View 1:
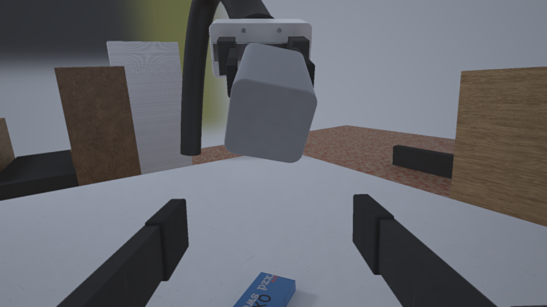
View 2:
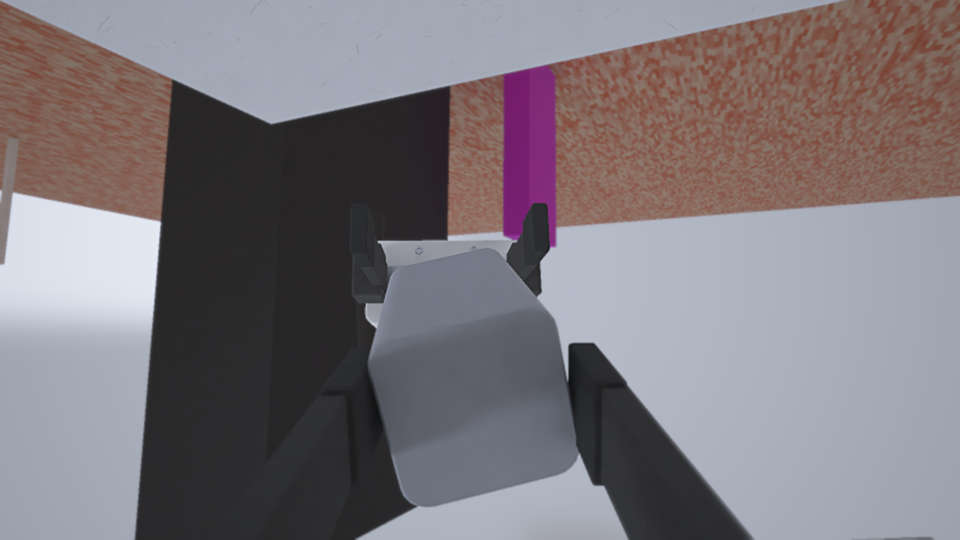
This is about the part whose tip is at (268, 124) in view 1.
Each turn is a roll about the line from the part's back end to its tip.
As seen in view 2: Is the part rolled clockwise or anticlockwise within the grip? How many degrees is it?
11 deg anticlockwise
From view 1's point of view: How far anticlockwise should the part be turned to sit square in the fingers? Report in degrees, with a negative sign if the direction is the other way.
+11
